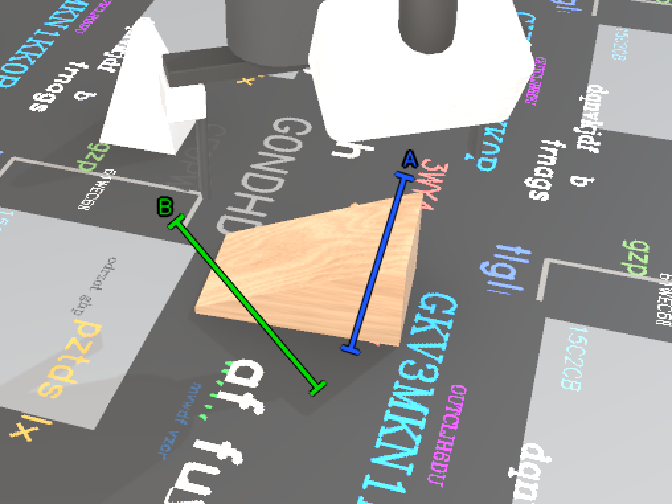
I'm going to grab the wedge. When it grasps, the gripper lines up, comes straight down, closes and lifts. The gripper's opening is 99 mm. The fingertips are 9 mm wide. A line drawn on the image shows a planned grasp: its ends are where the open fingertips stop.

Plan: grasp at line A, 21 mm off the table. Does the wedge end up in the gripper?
Yes.
